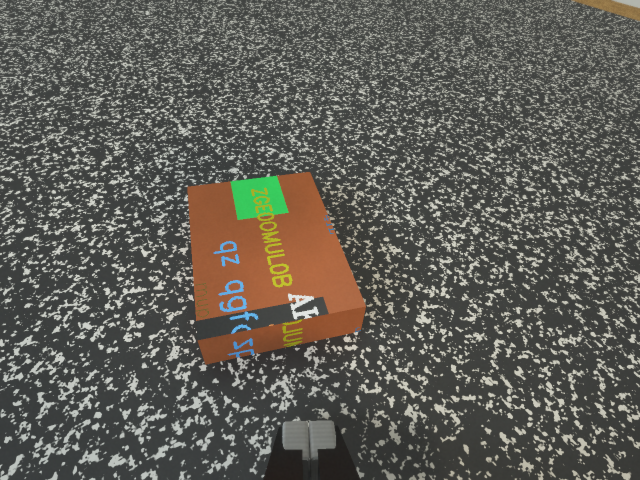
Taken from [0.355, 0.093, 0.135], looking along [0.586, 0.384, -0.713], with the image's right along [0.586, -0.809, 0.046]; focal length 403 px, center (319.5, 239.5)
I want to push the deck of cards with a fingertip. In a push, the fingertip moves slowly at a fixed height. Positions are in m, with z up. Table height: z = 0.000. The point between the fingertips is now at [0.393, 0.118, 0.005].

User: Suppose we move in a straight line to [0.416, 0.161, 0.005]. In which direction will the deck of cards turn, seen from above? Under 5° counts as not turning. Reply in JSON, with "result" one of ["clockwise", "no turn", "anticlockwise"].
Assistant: {"result": "clockwise"}

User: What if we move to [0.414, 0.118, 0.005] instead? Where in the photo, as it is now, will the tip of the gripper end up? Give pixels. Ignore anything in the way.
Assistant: [345, 379]
